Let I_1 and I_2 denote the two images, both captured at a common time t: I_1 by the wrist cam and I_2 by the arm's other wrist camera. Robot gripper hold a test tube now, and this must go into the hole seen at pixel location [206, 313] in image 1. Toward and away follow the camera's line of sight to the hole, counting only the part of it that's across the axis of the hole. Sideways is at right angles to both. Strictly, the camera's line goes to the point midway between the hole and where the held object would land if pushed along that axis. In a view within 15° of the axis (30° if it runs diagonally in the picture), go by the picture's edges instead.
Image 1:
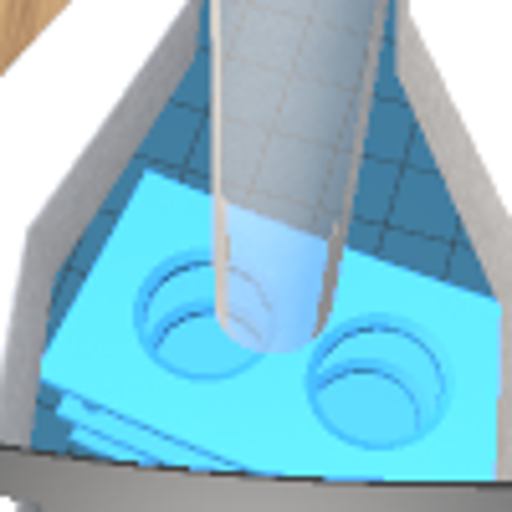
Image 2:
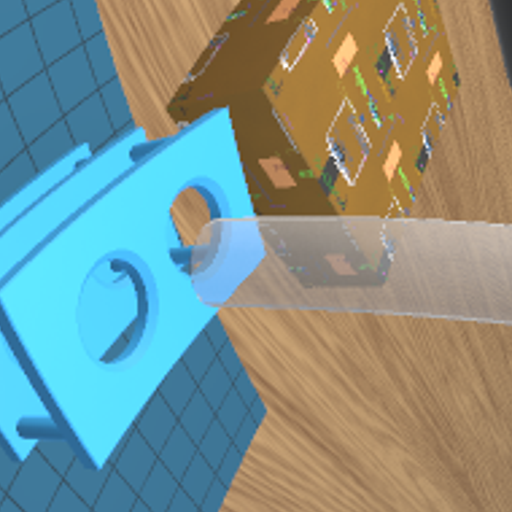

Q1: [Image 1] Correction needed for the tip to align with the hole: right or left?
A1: Left

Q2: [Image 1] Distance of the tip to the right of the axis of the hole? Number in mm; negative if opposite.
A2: 11.0

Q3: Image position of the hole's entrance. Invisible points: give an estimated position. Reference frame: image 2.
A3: (200, 229)

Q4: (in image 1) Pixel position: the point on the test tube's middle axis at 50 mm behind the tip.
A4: (286, 161)

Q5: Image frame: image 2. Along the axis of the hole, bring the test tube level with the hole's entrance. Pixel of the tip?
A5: (179, 265)

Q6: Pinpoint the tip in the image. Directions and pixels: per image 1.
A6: (273, 303)

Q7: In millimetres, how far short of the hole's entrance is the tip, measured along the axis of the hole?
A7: 10.6 mm

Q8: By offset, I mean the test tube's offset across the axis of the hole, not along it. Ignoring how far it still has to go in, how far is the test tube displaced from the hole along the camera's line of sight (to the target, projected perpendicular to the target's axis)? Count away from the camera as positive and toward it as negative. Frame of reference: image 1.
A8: -1.3 mm

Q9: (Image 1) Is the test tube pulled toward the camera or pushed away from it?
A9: pulled

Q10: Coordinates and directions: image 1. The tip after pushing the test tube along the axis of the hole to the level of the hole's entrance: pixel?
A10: (271, 321)

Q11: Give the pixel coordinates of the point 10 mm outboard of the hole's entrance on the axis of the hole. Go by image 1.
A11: (205, 296)

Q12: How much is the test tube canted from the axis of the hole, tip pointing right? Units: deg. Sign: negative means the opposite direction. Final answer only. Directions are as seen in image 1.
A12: -1

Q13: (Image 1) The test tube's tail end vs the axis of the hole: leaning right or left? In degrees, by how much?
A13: Right, 1°

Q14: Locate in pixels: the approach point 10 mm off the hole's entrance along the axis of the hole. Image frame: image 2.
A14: (232, 225)

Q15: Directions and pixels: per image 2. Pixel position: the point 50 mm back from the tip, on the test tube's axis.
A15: (418, 267)

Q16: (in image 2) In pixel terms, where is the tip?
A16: (212, 262)

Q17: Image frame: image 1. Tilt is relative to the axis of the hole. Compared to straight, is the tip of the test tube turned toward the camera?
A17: Yes

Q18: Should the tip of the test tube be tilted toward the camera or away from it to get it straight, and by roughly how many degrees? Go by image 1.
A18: Away from the camera, 5°

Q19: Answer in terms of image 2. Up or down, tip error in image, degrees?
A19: Up 3°

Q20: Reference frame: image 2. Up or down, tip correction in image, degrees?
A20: Down 3°
